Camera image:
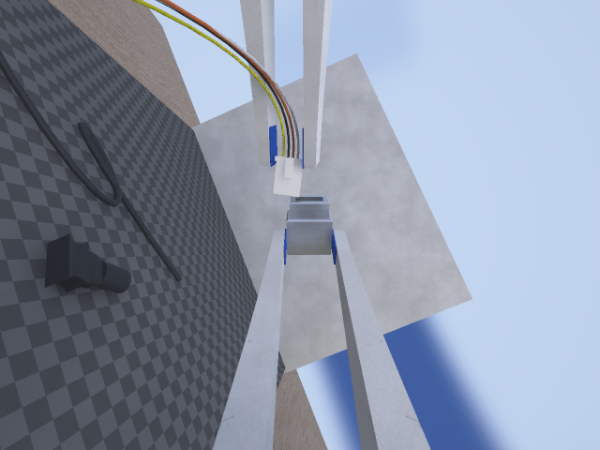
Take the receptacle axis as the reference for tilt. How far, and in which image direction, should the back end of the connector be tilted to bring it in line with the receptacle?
7° to the left
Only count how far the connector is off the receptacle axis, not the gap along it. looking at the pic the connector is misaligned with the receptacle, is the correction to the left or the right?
to the right
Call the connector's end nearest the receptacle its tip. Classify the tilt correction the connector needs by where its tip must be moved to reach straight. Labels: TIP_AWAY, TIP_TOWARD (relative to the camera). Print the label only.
TIP_AWAY
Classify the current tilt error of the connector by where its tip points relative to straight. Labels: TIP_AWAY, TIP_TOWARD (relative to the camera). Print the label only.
TIP_TOWARD
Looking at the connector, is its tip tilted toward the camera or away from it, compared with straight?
toward
